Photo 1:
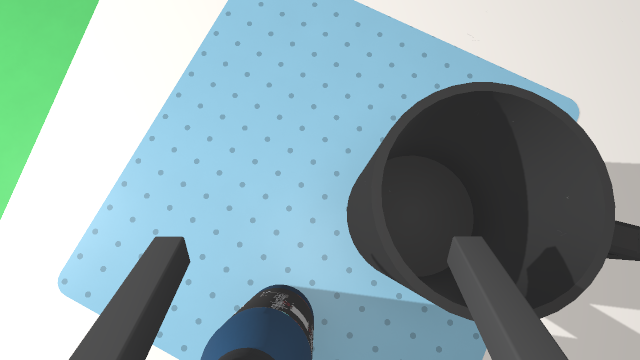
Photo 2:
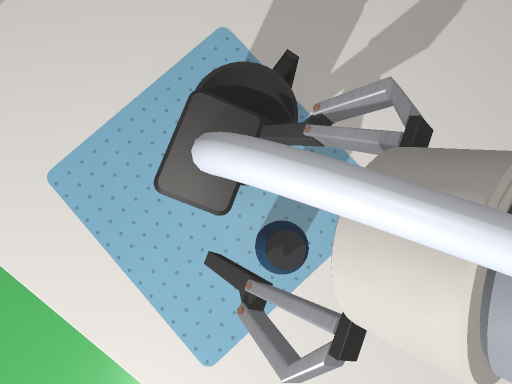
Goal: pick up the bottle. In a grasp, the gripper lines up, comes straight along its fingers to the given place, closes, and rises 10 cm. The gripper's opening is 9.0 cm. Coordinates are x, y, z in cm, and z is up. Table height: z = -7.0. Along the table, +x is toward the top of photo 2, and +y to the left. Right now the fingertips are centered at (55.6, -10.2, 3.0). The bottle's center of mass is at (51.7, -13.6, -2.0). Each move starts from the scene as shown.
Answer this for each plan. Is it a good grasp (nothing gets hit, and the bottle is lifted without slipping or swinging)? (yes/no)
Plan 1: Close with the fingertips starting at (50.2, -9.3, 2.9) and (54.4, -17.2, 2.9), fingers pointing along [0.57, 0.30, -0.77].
yes
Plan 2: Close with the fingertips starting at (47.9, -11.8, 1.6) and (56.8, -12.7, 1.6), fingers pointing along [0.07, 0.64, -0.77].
yes
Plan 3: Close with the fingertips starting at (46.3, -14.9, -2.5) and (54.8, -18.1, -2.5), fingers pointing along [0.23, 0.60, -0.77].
no
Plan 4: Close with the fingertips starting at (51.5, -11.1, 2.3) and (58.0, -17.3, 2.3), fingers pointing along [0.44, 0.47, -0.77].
yes
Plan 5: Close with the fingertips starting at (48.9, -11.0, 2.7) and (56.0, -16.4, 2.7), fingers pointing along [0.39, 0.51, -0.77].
yes
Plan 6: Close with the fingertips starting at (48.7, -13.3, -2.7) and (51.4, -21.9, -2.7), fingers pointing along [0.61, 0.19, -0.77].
no
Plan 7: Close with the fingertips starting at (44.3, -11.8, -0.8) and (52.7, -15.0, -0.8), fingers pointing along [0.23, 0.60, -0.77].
no
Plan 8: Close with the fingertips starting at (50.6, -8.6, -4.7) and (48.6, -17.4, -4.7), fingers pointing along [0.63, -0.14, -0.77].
no
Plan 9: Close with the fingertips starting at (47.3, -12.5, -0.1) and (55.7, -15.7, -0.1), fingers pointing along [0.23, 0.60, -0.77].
yes
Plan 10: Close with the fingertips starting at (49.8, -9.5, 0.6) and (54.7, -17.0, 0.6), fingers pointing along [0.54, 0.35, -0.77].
yes
